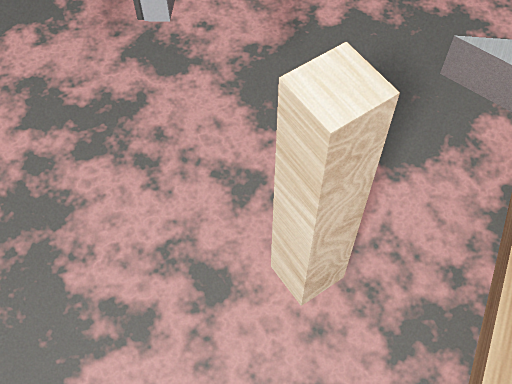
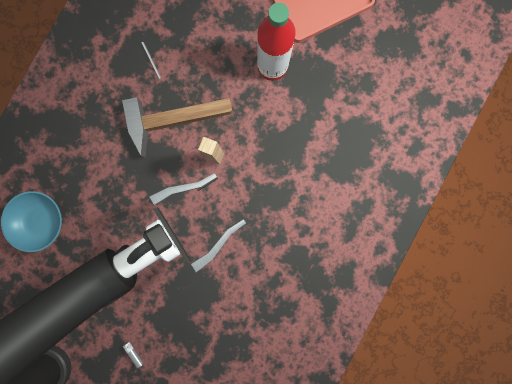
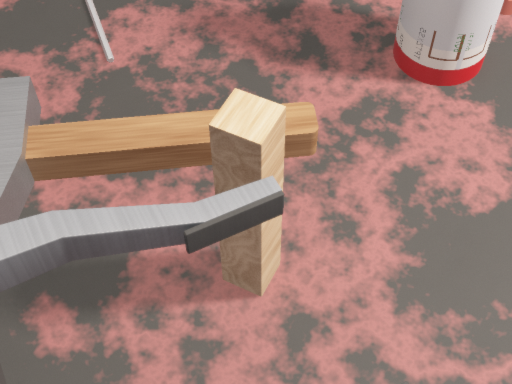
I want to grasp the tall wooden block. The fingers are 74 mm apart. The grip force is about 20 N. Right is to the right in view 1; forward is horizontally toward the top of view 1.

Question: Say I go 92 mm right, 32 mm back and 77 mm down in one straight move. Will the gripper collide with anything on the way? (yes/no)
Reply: yes
